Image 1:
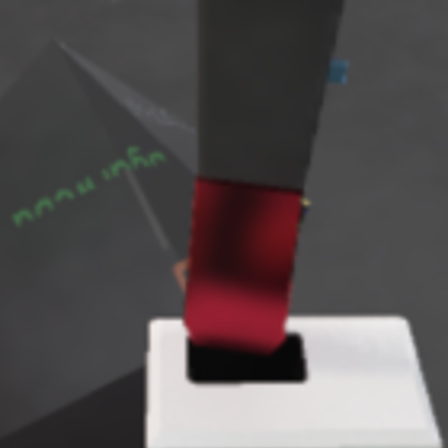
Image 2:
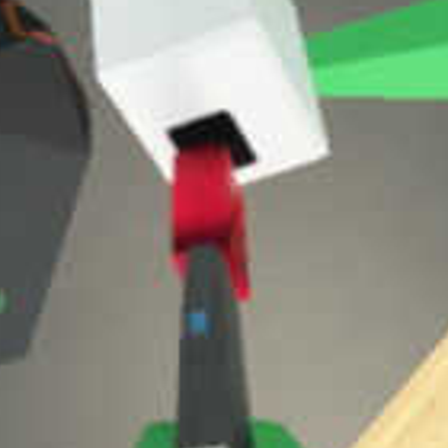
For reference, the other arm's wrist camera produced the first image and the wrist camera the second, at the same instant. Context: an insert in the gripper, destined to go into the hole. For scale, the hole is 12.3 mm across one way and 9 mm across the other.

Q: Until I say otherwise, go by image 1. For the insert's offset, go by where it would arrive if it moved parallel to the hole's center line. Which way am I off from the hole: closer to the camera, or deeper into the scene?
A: Deeper into the scene.
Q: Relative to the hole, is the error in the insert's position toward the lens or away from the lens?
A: Away from the lens
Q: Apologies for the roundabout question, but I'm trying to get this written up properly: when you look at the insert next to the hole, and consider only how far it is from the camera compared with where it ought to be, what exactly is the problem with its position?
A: It's too far from the camera
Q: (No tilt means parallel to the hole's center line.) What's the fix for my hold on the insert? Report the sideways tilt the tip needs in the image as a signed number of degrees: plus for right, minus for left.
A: 4.4°
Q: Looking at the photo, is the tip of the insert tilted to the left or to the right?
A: To the left.
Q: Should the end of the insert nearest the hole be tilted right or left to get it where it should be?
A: right
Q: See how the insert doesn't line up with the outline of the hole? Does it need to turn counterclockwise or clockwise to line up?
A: counterclockwise
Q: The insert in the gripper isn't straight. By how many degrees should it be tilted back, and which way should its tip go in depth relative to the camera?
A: 3.6°, tip away from the camera
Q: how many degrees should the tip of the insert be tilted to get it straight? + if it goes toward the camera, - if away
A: -3.6°
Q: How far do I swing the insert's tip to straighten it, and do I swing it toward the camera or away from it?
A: 3.6°, away from the camera
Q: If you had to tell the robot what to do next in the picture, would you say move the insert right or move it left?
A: I'd say move it right.
